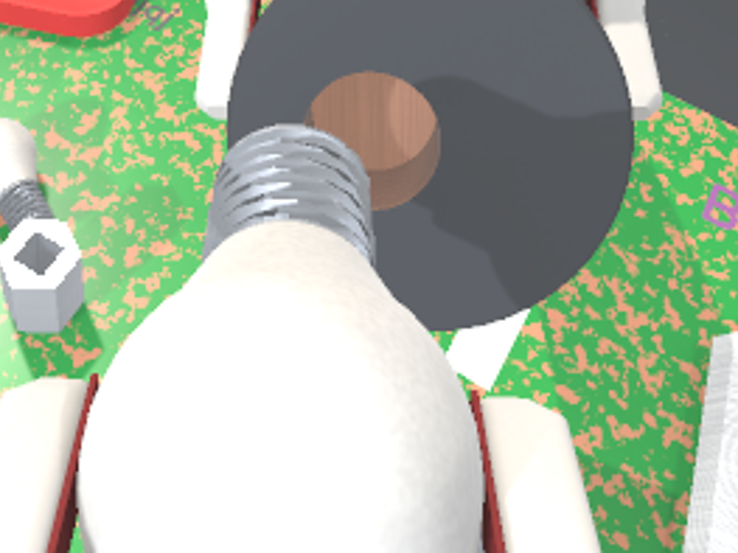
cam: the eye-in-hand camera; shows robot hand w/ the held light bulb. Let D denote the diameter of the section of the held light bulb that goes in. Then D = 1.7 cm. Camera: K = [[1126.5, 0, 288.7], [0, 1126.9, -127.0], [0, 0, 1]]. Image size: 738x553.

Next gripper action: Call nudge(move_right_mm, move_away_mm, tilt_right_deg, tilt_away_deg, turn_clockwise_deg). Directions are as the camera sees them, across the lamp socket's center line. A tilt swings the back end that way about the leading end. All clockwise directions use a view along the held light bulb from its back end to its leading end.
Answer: nudge(7.8, -0.3, -7, -16, 0)
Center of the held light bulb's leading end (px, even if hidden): (291, 188)
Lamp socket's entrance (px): (370, 141)
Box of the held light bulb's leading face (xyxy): [219, 126, 363, 247]
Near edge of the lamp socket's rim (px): (384, 73)
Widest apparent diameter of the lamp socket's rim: 141 px
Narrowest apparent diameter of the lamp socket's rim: 136 px
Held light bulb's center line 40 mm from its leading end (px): (279, 516)
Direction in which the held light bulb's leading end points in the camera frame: [0.02, -0.34, 0.94]
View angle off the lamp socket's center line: 16 degrees
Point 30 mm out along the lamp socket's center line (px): (361, 223)
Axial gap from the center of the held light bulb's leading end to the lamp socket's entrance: 23.5 mm
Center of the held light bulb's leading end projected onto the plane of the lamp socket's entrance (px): (309, 129)
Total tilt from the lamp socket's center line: 18 degrees
